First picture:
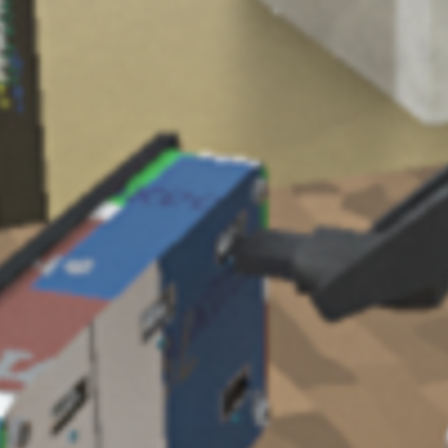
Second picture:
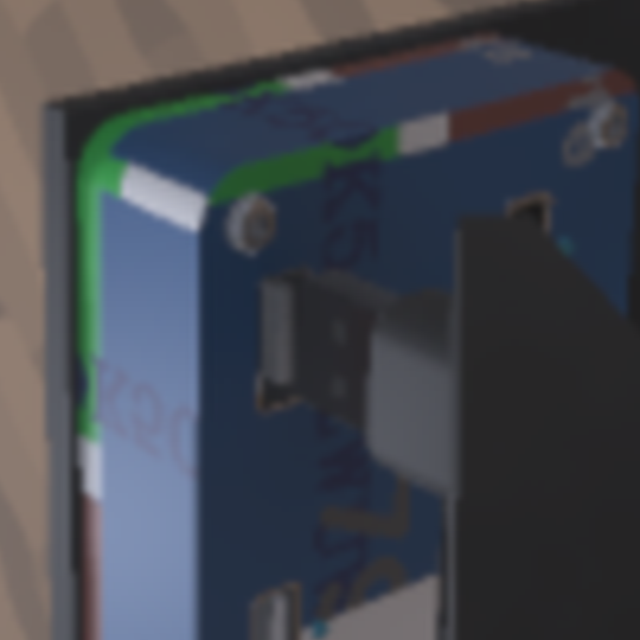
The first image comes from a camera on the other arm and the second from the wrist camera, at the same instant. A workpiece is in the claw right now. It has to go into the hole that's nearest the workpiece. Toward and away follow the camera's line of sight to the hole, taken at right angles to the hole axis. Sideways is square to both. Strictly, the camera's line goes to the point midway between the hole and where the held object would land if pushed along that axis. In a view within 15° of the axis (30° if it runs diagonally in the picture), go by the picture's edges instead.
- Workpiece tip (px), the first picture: (244, 249)
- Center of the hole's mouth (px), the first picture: (232, 238)
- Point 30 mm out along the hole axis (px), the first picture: (392, 263)
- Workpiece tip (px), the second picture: (316, 334)
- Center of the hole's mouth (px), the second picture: (283, 340)
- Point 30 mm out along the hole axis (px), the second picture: (521, 452)
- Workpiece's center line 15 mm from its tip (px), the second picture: (430, 387)
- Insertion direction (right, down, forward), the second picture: [-0.61, -0.15, 0.78]
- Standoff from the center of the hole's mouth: 2.1 mm
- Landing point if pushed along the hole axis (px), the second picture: (301, 327)
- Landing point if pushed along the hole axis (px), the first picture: (234, 247)

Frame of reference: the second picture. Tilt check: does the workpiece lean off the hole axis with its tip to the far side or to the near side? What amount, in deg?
0°

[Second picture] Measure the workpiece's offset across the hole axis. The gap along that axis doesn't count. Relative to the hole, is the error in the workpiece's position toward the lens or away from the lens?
Away from the lens

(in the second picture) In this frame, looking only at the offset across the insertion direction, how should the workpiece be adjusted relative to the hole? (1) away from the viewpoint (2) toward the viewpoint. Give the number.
2

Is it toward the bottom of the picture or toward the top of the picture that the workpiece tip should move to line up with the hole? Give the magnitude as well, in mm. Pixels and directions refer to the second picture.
Down, 1.8 mm
